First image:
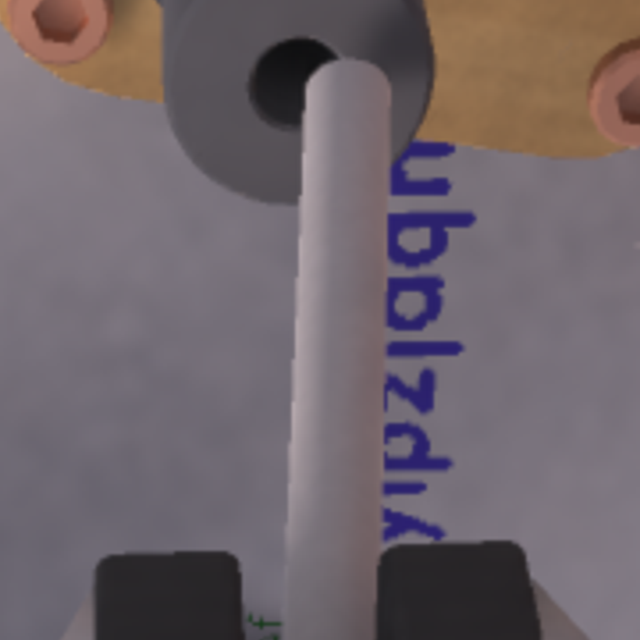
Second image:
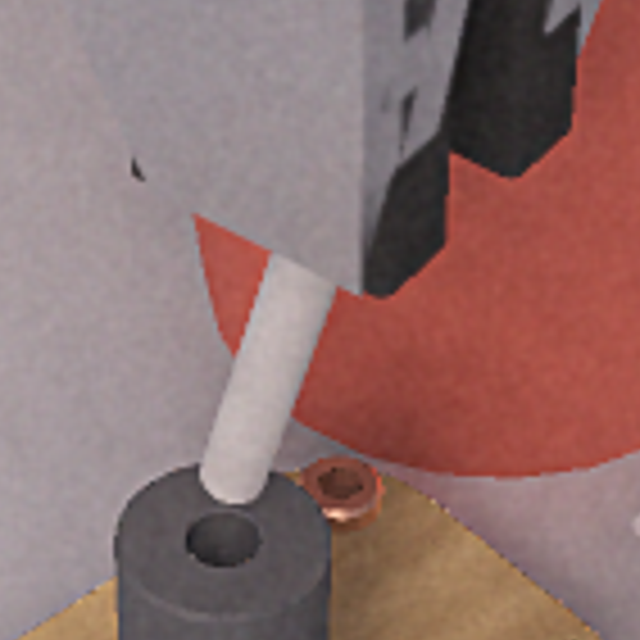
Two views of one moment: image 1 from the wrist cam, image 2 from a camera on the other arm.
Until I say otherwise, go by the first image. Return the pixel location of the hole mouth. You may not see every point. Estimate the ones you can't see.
(298, 84)
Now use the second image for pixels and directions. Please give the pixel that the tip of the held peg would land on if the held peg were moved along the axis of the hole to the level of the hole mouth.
(231, 507)
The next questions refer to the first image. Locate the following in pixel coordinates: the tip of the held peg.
(348, 84)
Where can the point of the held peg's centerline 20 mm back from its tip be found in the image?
(338, 396)
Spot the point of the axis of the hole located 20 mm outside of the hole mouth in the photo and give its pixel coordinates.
(319, 291)
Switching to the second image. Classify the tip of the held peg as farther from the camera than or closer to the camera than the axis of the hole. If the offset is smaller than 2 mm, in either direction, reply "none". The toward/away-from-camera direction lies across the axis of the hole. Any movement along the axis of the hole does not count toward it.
farther
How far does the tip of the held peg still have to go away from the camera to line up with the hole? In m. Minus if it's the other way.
-0.0025
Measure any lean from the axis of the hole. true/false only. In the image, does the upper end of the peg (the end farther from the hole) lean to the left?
false
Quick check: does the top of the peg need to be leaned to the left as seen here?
Yes.
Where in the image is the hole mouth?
(223, 536)
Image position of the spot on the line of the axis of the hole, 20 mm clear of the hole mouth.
(222, 301)
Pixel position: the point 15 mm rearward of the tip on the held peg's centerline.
(276, 351)
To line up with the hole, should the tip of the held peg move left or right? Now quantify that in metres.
0.0005 m left
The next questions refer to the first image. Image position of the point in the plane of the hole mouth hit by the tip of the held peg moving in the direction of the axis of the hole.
(345, 60)
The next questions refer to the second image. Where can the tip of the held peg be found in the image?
(231, 479)
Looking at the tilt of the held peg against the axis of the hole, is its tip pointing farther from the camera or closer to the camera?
farther
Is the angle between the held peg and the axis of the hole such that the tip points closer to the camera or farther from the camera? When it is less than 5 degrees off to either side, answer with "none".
farther
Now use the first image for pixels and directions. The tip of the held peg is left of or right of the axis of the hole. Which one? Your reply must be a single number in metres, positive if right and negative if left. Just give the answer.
0.0024
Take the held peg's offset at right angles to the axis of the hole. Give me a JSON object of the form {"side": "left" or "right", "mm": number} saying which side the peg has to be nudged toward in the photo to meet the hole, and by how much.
{"side": "left", "mm": 2.4}
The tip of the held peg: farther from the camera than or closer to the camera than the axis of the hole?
closer
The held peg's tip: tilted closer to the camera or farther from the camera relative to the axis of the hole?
closer
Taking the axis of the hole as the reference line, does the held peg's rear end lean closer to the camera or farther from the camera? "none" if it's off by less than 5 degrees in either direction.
farther
